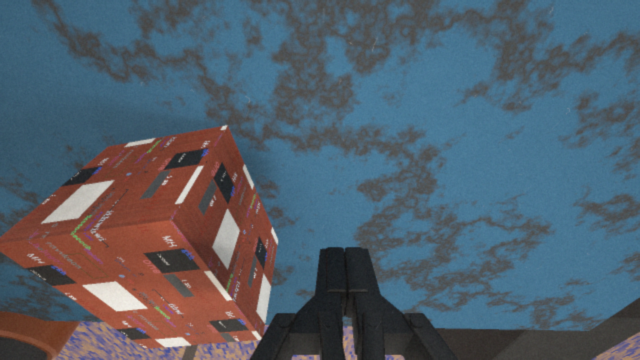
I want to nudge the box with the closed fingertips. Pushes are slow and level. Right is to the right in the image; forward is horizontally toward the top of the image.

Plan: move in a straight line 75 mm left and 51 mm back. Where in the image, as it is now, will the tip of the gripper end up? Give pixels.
[208, 313]

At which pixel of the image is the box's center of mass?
[184, 241]

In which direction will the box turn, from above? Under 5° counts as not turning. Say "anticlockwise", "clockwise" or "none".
clockwise

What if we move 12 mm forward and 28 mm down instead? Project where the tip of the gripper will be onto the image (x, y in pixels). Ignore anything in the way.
[340, 201]

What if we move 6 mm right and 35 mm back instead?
[351, 300]

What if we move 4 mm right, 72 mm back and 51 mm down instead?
[338, 260]

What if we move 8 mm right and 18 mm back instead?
[356, 283]

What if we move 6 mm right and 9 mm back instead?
[353, 272]

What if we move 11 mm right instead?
[366, 261]

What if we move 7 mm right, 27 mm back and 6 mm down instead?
[352, 281]
